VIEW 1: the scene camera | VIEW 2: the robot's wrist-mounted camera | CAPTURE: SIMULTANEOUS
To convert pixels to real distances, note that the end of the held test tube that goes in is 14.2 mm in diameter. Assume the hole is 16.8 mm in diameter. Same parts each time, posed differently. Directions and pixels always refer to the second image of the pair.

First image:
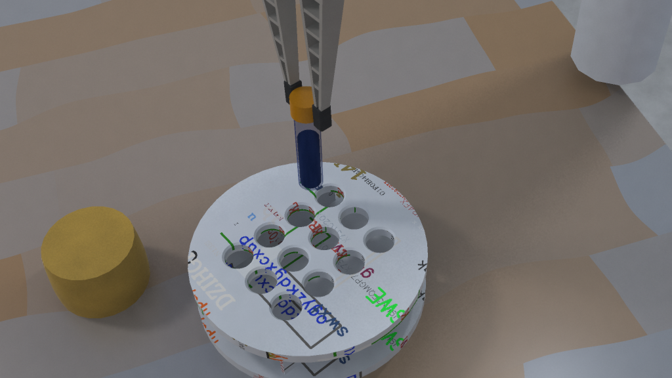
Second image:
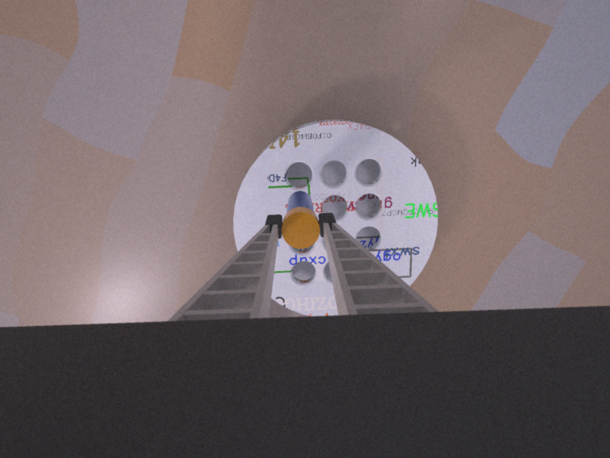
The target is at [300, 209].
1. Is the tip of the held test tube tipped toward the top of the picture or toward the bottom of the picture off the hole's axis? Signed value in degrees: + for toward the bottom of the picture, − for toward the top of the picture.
2

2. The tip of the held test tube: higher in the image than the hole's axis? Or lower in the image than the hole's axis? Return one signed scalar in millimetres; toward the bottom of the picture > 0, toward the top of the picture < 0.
-9.7

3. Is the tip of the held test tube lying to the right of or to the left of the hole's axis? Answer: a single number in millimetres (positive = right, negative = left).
-0.6
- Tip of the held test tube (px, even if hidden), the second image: [300, 202]
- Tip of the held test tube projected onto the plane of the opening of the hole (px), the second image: [299, 195]
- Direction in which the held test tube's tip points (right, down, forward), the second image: [-0.02, -0.26, 0.97]

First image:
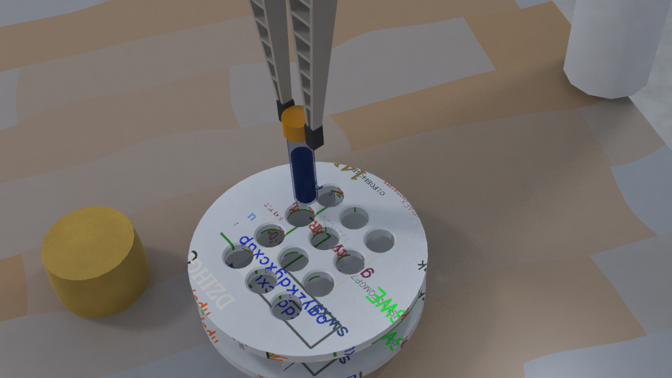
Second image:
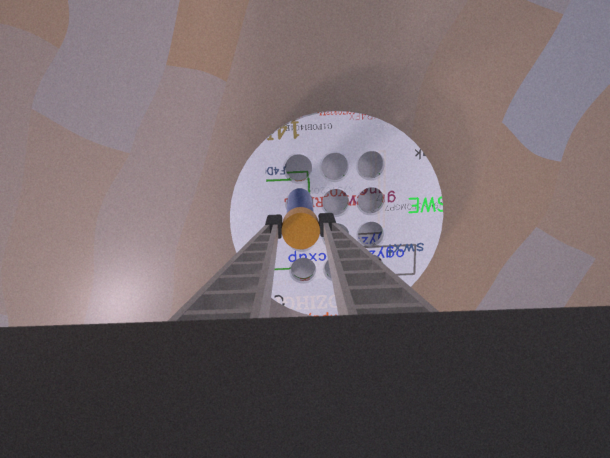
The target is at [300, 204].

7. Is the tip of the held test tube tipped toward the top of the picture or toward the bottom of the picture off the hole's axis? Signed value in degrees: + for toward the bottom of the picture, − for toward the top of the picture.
0

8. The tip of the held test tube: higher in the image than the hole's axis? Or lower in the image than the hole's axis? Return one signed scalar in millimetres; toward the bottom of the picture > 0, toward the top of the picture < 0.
-5.4

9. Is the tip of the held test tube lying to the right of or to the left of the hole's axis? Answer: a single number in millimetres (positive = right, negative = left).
-0.4
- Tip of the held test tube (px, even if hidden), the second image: [299, 199]
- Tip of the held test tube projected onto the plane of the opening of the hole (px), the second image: [299, 195]
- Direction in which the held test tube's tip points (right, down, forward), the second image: [-0.02, -0.29, 0.96]

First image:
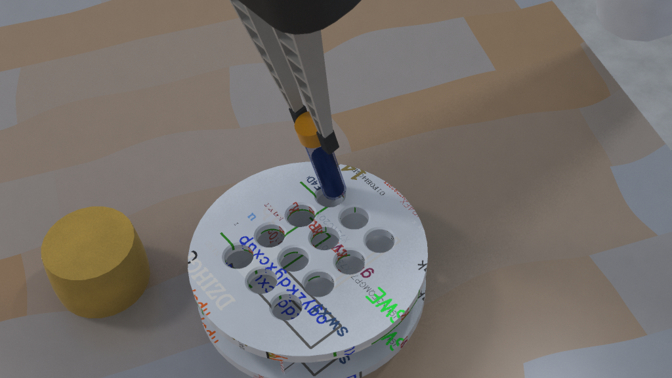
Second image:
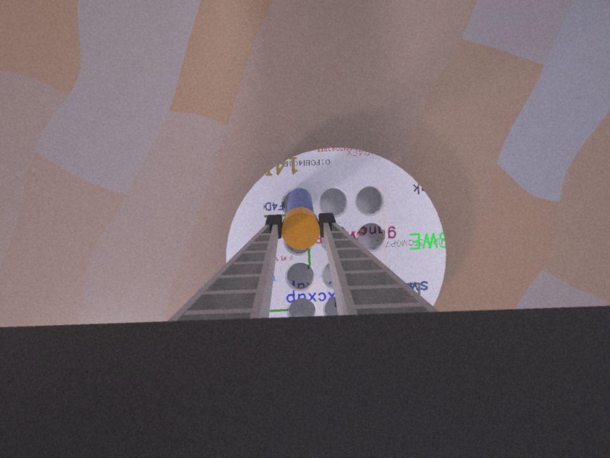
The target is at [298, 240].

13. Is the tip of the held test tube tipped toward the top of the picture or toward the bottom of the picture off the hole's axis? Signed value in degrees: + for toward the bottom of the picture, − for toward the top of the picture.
-11

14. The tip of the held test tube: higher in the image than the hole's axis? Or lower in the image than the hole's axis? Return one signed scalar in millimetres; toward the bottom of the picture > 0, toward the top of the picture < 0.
-24.9

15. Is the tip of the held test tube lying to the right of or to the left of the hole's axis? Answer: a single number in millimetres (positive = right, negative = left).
0.6
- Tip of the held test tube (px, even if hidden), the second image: [299, 199]
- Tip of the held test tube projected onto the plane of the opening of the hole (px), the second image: [299, 199]
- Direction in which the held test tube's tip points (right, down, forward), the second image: [-0.02, -0.29, 0.96]
